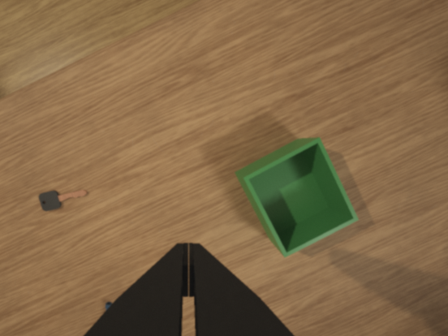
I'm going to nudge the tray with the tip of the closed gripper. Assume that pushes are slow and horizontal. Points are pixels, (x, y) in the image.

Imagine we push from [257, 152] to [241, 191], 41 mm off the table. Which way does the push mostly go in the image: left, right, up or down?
down

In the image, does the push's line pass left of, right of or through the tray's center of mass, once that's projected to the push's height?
Left of it

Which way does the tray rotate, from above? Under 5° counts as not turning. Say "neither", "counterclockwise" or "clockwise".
counterclockwise
